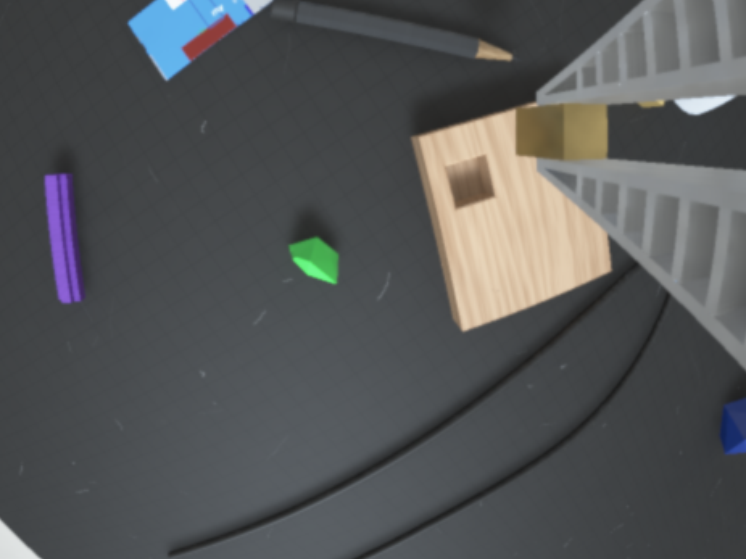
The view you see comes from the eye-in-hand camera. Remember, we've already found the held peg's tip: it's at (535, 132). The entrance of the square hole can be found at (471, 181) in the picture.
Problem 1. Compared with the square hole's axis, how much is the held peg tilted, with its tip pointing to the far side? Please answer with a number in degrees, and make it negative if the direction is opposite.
-2
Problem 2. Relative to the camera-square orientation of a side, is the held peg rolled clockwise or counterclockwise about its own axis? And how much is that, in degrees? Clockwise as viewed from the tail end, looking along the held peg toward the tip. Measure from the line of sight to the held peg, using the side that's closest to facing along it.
0°
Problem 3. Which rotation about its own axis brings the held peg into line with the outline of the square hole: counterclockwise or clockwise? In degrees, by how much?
Counterclockwise, 15°
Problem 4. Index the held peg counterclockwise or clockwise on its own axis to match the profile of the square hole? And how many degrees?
Counterclockwise, 15°
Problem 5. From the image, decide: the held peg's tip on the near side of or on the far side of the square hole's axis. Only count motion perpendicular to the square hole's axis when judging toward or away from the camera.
Far side
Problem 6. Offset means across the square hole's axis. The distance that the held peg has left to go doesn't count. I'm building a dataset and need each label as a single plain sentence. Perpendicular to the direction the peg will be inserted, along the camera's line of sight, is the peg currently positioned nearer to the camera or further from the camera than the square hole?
It is positioned further from the camera.
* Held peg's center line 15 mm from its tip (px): (559, 131)
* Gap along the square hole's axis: 32 mm
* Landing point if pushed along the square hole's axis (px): (497, 132)
